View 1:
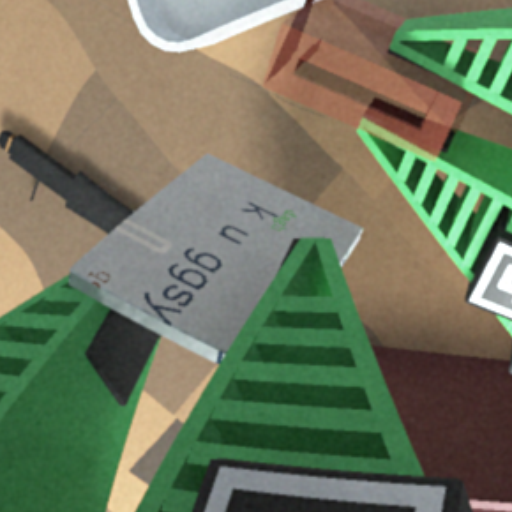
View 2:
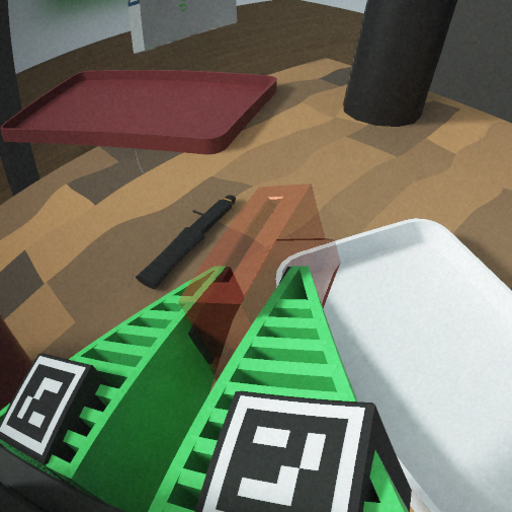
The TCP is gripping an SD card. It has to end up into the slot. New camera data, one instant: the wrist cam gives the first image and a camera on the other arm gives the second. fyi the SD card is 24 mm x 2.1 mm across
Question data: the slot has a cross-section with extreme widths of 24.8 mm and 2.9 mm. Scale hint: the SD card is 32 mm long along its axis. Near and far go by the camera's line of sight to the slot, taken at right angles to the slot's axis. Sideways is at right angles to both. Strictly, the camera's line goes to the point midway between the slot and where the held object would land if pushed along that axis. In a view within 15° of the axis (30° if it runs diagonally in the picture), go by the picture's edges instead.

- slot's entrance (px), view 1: (358, 93)
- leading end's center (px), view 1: (281, 195)
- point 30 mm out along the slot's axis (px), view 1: (297, 173)
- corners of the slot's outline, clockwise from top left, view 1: (298, 58), (425, 114), (419, 128), (293, 73)
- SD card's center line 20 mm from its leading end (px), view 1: (214, 269)
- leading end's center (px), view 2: (191, 35)
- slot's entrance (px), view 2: (250, 234)
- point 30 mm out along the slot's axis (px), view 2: (200, 73)
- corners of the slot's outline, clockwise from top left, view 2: (269, 198), (281, 197), (227, 281), (213, 280)
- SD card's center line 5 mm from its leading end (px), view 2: (189, 2)
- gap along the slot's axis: 36.1 mm
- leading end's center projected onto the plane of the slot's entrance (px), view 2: (249, 234)
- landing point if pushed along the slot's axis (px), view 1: (358, 94)
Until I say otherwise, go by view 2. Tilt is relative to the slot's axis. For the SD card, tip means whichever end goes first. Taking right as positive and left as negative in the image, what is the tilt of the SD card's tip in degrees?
-6°
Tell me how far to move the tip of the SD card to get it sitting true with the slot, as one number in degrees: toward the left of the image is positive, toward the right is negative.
-6°
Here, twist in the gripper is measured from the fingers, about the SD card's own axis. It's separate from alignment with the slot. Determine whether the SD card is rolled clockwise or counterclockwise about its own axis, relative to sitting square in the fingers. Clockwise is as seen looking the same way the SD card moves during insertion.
clockwise
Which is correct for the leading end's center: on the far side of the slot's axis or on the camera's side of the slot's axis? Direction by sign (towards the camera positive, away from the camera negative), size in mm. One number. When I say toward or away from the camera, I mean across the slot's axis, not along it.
0.0
